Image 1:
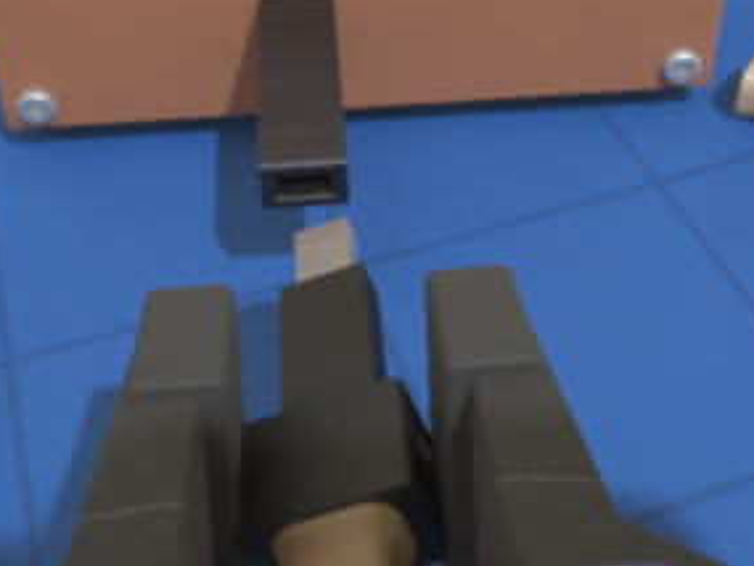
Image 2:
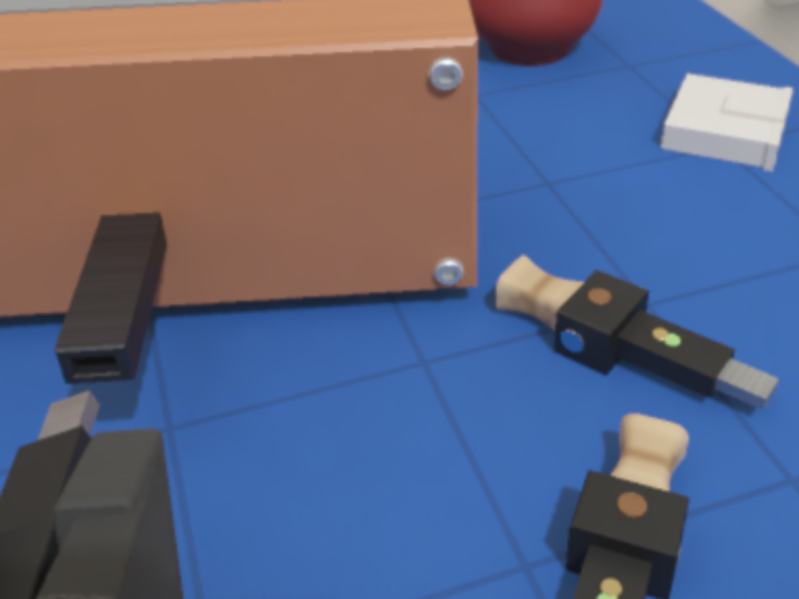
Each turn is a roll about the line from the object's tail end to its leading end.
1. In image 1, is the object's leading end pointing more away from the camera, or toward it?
Away
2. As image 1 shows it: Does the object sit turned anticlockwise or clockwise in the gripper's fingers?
Anticlockwise
